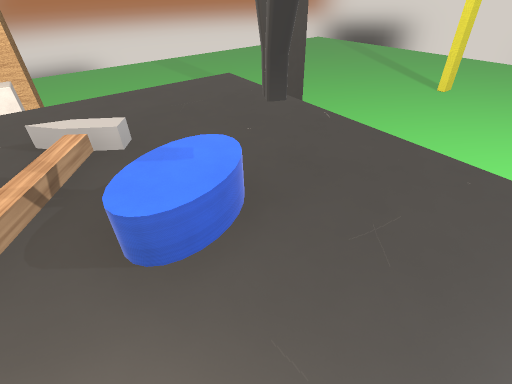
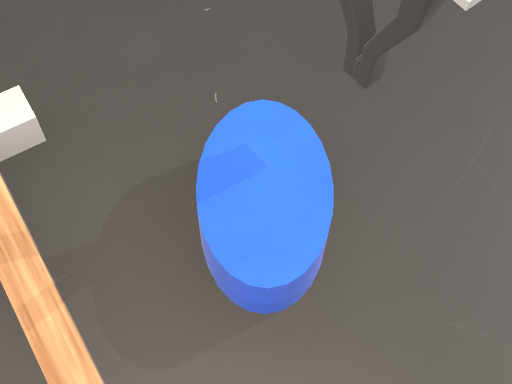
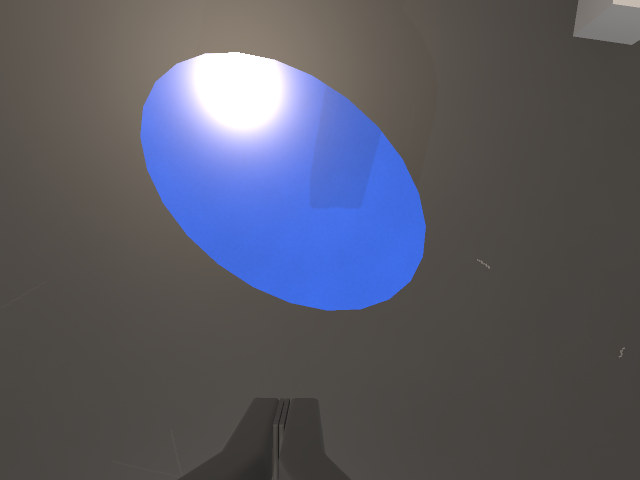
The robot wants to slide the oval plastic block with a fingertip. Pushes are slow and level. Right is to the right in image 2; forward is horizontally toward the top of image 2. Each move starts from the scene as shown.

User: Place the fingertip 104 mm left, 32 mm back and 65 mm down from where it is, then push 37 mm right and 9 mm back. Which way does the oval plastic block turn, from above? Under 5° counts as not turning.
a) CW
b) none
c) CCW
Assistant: b

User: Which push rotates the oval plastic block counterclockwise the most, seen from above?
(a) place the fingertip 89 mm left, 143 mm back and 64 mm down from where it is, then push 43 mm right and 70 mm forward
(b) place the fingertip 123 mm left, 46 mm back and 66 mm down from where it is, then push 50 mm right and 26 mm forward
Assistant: (a)

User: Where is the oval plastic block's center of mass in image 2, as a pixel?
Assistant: (263, 204)

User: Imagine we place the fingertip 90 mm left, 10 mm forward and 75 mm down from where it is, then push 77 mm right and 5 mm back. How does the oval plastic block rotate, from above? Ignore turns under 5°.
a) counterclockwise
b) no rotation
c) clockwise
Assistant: c

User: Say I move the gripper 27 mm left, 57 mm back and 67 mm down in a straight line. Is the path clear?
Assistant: No

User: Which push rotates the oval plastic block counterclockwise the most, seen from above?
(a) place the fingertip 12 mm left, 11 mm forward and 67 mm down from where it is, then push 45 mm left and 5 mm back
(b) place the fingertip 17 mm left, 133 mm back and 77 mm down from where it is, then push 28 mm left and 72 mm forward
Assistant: (a)

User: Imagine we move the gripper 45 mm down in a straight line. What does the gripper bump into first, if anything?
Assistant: Nothing

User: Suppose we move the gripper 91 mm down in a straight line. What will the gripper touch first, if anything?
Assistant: The table
